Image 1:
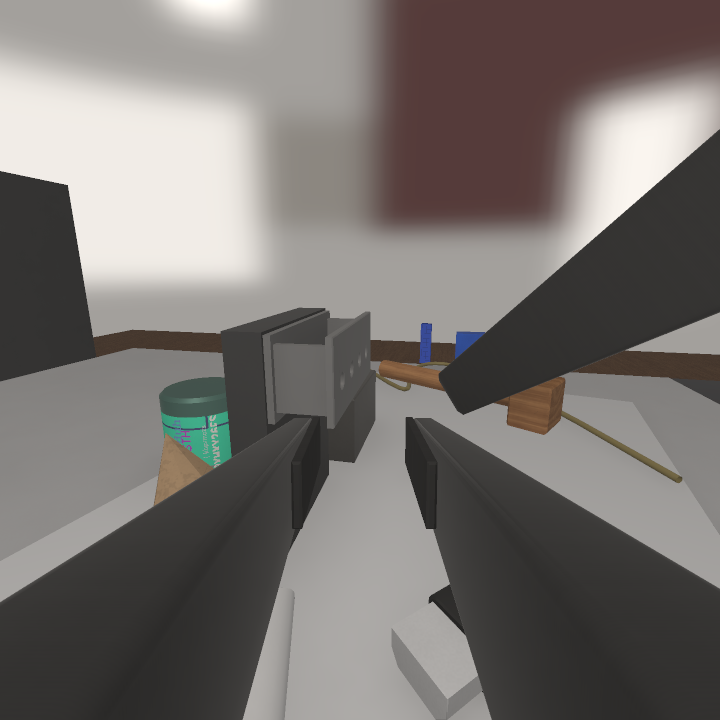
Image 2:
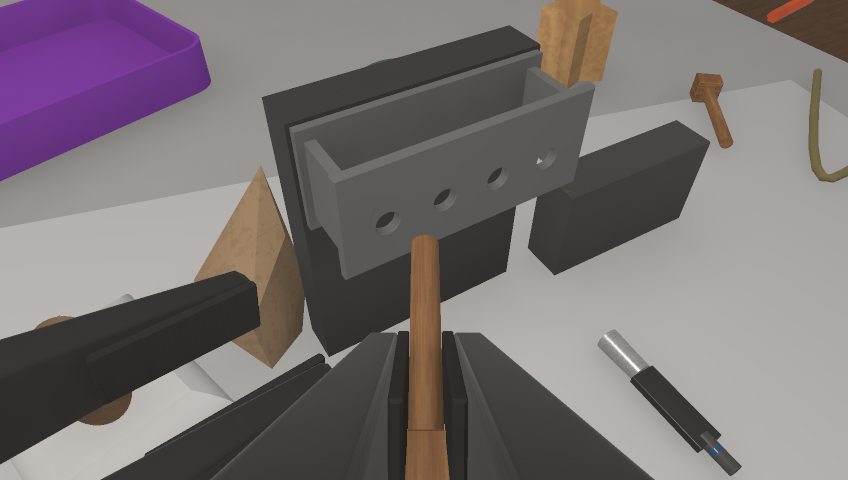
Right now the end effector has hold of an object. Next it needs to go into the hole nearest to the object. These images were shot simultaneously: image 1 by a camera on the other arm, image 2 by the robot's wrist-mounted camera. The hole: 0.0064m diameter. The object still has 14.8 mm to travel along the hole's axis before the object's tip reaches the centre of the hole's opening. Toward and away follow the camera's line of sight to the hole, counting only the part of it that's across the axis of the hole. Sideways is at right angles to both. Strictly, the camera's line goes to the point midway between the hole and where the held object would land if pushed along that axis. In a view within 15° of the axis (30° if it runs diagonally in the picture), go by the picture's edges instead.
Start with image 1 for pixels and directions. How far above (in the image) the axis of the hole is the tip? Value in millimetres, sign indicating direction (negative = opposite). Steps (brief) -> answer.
Tip at (384, 368), hole at (342, 380)
Gap along the axis ≈ 14.8 mm
Pushed straight in, it lands at (343, 366)
Its miss has a component of 13.9 px toward the top of the picture
Scale that way ≈ 2.79 px/mm
Offset = 13.9 / 2.79 = 5.0 mm
Answer: 5.0

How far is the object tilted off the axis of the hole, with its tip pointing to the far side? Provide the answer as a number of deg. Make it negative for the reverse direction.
31

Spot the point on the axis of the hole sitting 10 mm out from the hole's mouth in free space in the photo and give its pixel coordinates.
(370, 381)

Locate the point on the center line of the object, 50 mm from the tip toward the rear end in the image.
(530, 400)

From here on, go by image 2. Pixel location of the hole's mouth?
(388, 223)

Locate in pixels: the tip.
(424, 244)

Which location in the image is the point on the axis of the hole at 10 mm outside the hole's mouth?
(409, 248)

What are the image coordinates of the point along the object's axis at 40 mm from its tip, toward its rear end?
(425, 410)

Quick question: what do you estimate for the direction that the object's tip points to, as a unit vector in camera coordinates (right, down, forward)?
[0.00, -0.71, 0.71]

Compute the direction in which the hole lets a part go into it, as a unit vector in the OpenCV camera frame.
[-0.52, -0.60, 0.60]

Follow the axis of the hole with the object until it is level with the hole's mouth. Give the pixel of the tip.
(391, 206)

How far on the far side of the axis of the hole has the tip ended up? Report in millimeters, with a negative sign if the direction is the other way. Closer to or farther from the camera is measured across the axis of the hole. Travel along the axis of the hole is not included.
-3.8

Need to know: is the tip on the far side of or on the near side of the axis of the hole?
Near side
